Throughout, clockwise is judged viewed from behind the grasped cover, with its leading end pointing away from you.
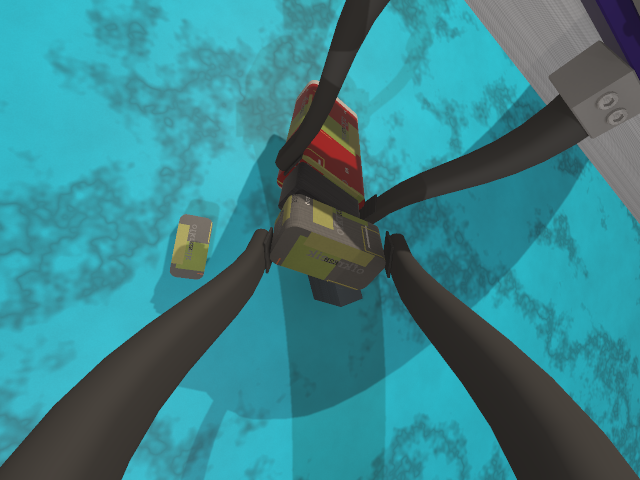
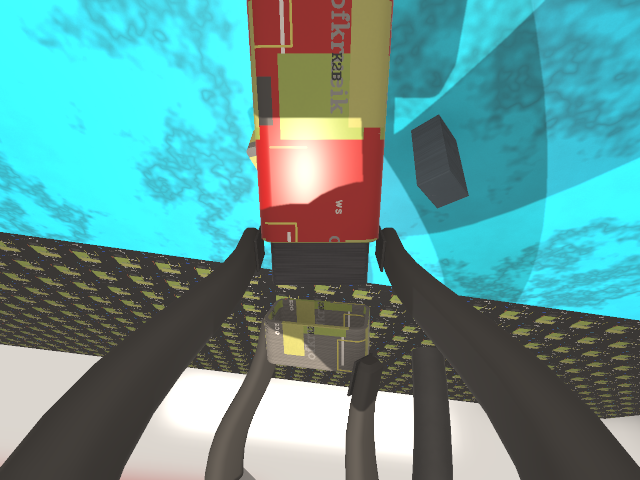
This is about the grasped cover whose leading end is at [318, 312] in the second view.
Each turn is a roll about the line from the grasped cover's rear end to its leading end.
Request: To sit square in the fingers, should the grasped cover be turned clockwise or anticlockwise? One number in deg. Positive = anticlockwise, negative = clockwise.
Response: 27

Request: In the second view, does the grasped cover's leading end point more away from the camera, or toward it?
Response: Toward
